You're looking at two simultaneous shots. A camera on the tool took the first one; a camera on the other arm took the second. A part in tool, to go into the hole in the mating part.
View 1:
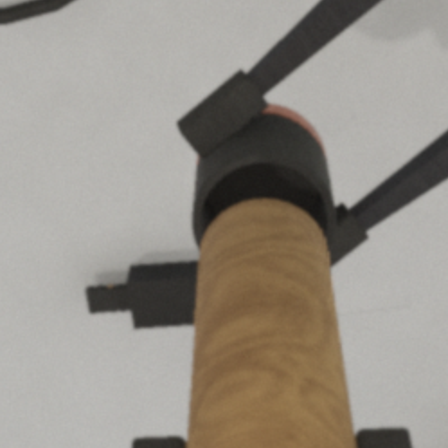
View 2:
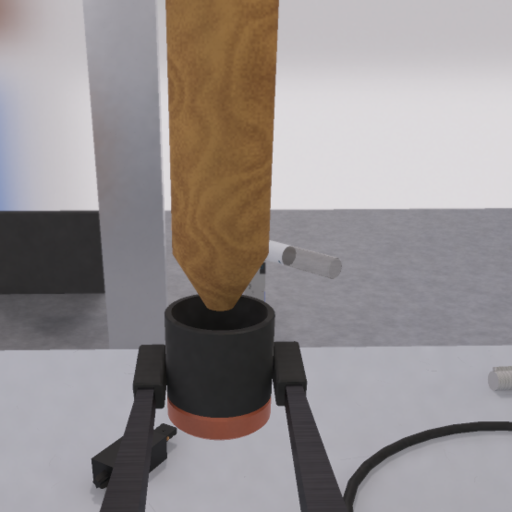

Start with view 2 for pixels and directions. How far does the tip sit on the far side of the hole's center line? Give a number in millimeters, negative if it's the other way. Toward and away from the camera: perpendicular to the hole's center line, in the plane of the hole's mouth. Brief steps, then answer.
View 2: tip at [220, 305], hole at [219, 311]
View 1: tip at [262, 227], hole at [264, 223]
Let g be the gap along the axis, d the offset away from view 2's camera, and s the offset to the right in view 2
s ≈ 0.1 mm
In view 2 it looks 1.5 mm out along the axis: 0.93 g + 0.37 d = 1.5
In view 1 it looks -0.4 mm across the axis (right is positive): -0.83 d - 0.55 s = -0.4
Solving: g = 1.4 mm, d = 0.4 mm
So: 0.4
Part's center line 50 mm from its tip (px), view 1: [267, 344]
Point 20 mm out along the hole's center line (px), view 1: [265, 264]
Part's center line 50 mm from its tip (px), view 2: [221, 118]
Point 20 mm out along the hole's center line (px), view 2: [220, 242]
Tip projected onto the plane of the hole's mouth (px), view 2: [220, 310]
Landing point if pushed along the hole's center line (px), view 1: [262, 224]
